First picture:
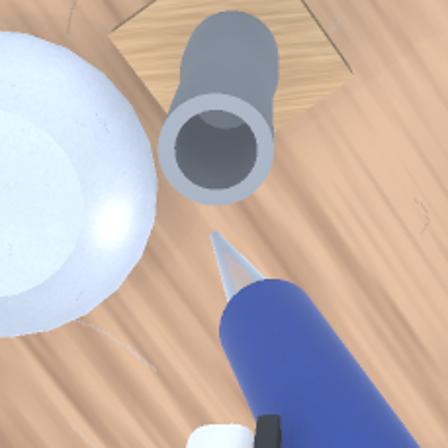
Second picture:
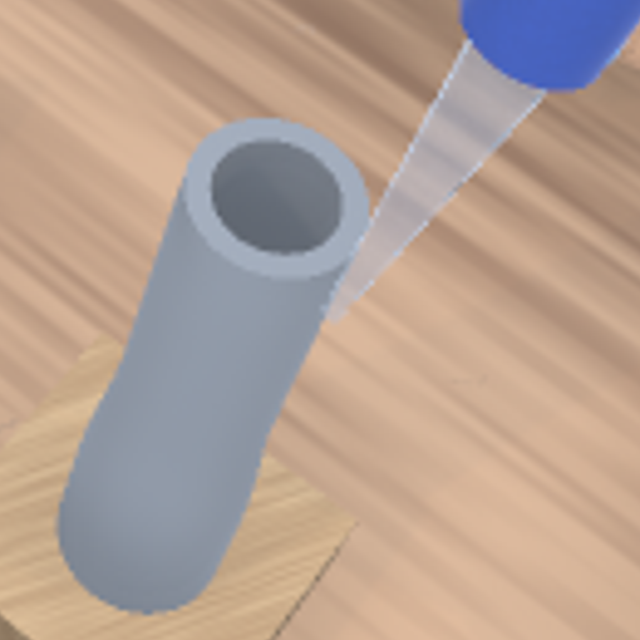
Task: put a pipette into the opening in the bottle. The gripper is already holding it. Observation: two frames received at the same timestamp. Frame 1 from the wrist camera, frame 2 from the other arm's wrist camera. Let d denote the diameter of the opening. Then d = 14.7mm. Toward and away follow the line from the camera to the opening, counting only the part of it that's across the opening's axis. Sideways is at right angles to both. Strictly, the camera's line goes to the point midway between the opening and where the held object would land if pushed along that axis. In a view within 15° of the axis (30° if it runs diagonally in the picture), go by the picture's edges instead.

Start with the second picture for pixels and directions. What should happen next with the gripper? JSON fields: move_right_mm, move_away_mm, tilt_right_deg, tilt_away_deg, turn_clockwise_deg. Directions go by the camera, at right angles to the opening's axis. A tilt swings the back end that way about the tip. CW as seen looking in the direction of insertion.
{"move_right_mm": -10.2, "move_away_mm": 11.8, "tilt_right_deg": -6, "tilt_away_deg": -10, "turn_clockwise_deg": 0}
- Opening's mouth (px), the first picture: [216, 150]
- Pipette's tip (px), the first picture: [215, 235]
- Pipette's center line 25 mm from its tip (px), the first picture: [239, 277]
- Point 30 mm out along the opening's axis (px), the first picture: [207, 200]
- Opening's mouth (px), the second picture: [276, 196]
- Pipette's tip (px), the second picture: [329, 315]
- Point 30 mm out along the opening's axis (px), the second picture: [338, 45]
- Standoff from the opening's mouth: 1.1 mm
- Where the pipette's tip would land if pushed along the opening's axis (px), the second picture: [327, 320]
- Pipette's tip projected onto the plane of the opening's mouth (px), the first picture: [215, 233]
